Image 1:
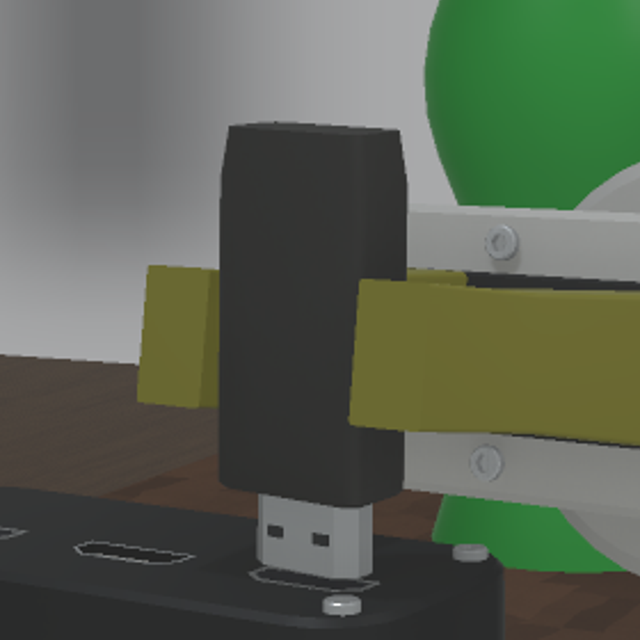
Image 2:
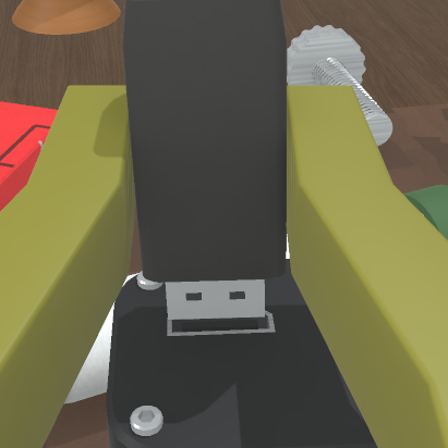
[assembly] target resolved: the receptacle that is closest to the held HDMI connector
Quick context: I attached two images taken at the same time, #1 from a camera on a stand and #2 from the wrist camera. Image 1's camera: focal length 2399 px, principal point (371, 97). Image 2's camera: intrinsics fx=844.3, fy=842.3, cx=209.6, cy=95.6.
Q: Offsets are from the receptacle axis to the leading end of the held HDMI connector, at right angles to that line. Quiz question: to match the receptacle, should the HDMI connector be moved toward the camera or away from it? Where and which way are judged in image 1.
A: Away from it
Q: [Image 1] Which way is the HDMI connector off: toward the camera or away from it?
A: Toward the camera, 1 mm.
